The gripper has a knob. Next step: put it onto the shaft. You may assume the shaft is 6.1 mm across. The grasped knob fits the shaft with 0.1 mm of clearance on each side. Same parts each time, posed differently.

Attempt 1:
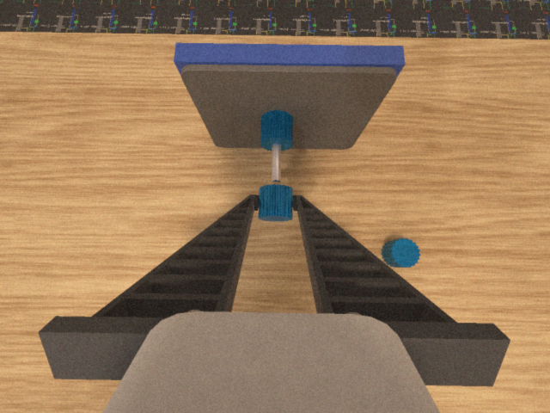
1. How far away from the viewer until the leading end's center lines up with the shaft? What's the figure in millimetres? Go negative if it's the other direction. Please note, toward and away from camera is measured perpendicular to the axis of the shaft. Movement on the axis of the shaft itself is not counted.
0.0
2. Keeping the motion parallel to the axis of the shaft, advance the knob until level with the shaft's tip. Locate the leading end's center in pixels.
(276, 182)
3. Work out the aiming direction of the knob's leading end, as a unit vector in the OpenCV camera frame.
[0.02, -0.98, 0.21]
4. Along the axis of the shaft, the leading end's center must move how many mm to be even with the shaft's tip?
4.5 mm

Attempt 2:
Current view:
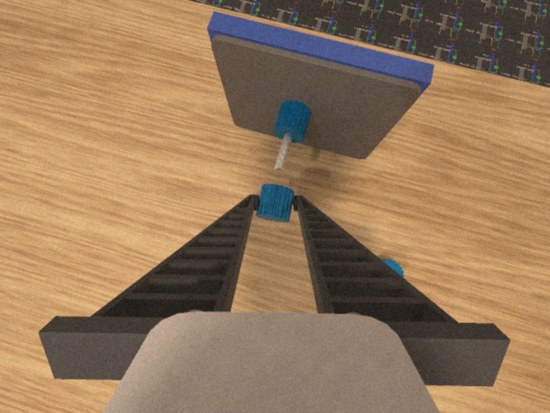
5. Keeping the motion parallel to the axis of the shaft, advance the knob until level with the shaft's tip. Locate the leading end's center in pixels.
(283, 172)
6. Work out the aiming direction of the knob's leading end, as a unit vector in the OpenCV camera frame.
[0.19, -0.96, 0.20]
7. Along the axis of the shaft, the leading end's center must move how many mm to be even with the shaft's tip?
12.2 mm

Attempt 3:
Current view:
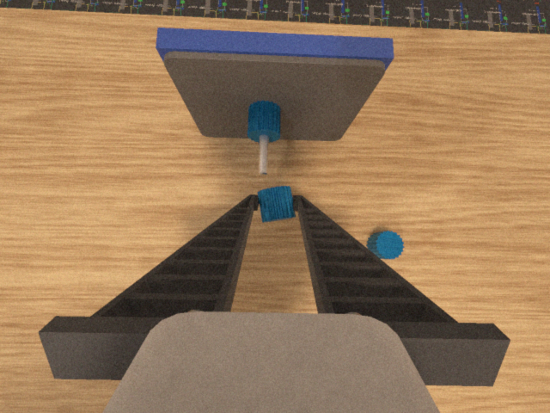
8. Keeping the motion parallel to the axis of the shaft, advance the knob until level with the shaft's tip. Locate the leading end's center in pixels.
(274, 175)
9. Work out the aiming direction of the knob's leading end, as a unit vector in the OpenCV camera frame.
[-0.16, -0.98, 0.10]
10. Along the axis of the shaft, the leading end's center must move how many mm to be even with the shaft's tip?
9.4 mm
